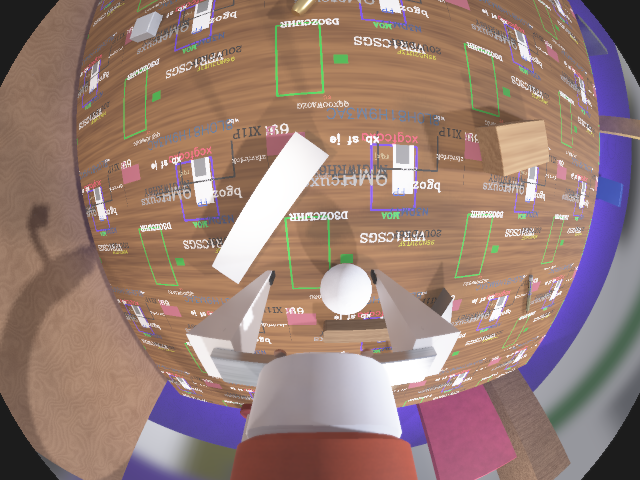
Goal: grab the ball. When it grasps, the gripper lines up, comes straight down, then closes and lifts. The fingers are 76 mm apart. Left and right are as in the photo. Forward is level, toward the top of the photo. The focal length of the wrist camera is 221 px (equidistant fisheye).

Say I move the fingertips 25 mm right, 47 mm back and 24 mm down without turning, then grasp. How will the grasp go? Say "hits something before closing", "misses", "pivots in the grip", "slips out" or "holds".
slips out

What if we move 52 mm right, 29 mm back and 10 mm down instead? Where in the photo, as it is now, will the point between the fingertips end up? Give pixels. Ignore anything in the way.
(379, 294)

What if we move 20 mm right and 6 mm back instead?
(347, 279)

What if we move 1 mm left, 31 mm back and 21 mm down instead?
(321, 290)

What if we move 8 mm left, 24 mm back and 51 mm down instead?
(314, 267)
